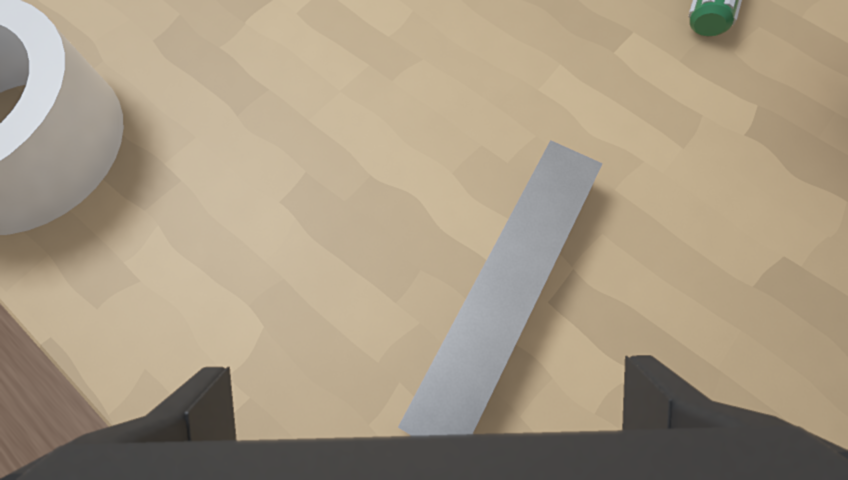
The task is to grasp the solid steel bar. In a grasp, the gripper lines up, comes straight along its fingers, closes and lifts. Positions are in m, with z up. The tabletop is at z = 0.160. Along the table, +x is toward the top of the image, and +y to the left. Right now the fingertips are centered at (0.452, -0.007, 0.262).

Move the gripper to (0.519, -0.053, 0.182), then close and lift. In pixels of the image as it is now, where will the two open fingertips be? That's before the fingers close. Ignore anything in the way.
(421, 253) and (644, 247)

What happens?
It slips out of the fingers as they lift.
